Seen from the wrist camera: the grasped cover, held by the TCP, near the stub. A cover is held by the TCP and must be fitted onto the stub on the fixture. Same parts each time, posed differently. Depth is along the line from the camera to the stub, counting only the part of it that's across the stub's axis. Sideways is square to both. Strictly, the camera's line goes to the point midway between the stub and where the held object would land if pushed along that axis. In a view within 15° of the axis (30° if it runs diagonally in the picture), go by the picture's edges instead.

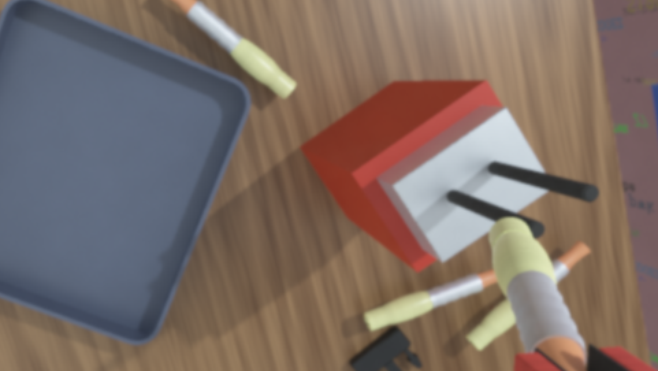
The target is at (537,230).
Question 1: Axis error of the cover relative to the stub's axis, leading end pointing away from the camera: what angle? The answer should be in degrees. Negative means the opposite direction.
14
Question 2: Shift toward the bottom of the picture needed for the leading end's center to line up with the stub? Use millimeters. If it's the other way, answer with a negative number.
-4.7
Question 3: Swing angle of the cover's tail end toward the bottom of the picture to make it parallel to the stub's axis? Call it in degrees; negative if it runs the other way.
-15
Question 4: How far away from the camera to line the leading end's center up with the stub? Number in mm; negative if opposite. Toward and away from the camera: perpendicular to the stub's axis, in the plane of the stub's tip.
8.7
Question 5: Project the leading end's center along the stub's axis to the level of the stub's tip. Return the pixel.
(505,233)

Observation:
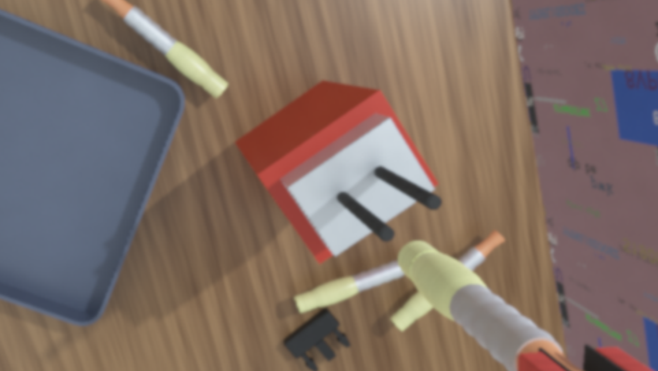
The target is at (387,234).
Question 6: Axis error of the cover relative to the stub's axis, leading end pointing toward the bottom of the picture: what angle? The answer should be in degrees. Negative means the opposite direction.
0
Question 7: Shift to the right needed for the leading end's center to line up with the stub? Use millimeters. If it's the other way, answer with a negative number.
0.0
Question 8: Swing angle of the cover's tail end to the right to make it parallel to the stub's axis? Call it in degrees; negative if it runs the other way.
0
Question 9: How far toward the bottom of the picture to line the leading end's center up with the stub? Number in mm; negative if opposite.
0.0
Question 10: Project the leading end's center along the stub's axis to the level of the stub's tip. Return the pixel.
(387,234)

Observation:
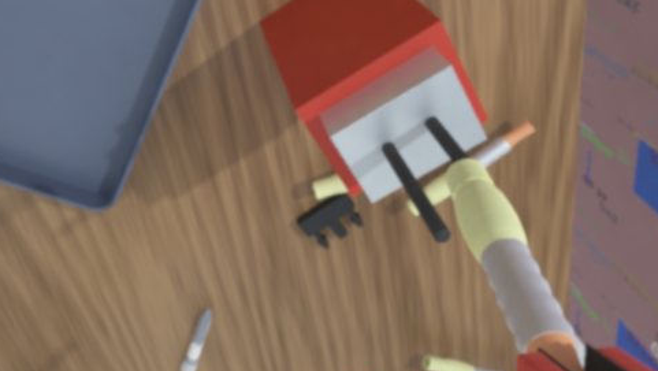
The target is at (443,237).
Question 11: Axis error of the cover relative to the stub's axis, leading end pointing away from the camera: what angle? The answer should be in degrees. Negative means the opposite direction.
5
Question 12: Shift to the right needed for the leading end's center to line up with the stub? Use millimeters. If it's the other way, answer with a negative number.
-15.8
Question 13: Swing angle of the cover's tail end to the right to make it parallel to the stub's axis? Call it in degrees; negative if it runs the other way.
6
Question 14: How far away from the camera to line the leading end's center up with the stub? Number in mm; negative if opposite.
25.3
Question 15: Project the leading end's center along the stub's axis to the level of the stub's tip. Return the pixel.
(452,158)

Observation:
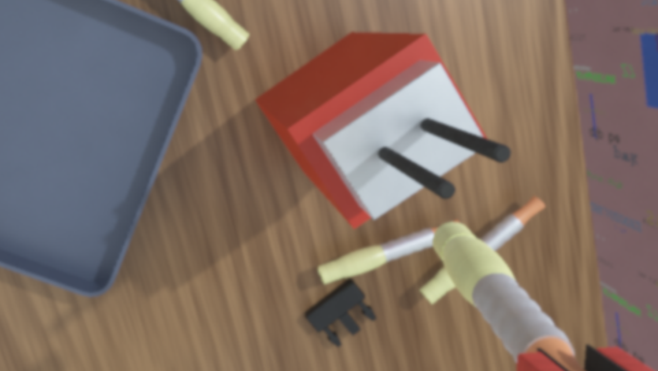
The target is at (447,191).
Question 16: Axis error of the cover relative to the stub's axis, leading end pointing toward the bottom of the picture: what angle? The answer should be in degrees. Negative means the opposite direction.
-2
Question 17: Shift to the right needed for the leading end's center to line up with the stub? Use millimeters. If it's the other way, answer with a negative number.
-2.0
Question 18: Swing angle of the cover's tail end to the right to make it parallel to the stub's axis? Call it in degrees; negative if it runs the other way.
7
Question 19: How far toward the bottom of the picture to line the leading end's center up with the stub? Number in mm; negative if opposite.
-15.0
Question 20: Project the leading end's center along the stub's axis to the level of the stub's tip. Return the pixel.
(449,238)

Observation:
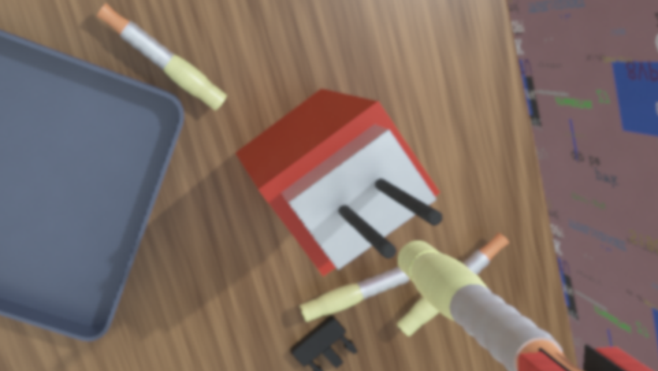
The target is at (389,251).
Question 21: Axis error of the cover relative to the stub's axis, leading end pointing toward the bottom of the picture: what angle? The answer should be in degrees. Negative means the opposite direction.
0
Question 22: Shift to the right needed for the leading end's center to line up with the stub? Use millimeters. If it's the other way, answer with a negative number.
0.4
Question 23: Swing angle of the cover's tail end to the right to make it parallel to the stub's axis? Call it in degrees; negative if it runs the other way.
0
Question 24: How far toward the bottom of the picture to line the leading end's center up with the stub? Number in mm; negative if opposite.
5.6
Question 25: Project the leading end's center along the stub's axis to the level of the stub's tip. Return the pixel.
(389,236)
